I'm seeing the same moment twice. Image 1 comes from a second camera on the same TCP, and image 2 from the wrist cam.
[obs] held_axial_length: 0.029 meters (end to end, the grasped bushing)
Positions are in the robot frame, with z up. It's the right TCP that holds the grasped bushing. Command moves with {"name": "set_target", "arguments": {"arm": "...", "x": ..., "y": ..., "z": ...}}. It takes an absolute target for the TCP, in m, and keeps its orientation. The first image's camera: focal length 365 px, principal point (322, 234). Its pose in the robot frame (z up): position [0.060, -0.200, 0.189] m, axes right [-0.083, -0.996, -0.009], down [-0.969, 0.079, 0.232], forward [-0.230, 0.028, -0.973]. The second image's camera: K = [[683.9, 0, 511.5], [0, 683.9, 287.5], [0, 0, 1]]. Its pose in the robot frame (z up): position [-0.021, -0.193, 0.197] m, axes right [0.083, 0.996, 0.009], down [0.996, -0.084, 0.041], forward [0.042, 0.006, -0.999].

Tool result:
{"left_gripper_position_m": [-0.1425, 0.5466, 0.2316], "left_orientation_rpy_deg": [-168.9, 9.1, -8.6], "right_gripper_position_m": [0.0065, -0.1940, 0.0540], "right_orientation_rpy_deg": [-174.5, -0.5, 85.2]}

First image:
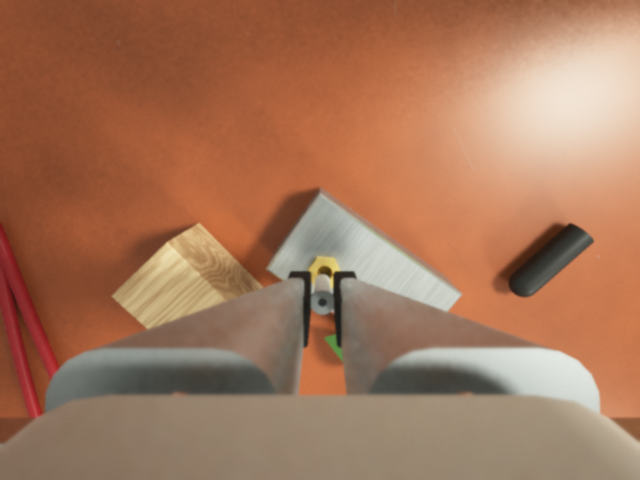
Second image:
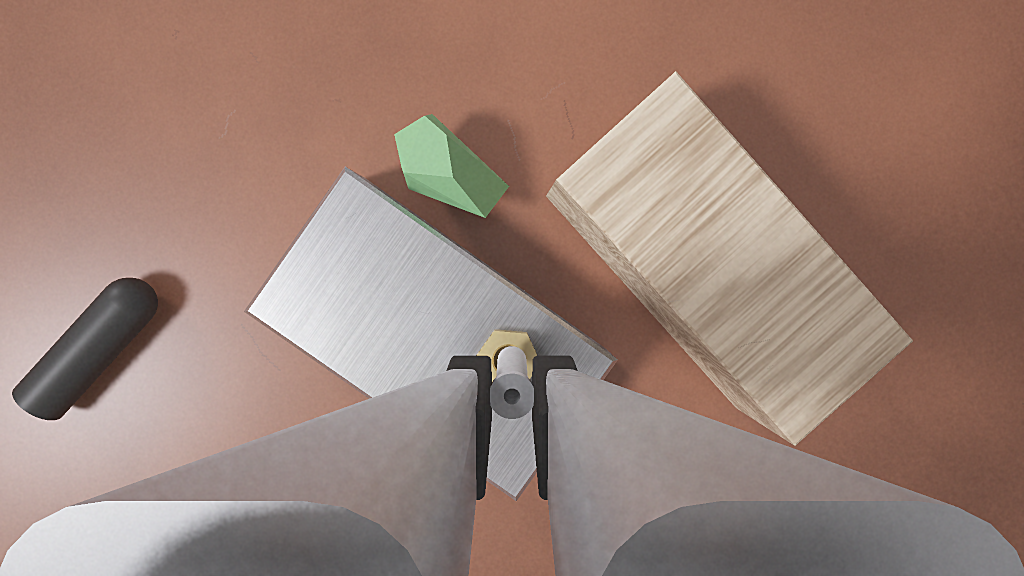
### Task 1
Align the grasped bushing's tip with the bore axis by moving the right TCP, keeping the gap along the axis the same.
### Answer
{"name": "set_target", "arguments": {"arm": "right", "x": 0.0075, "y": -0.1949, "z": 0.0540}}
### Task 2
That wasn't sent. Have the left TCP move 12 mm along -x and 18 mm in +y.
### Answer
{"name": "set_target", "arguments": {"arm": "left", "x": -0.1545, "y": 0.5646, "z": 0.2316}}
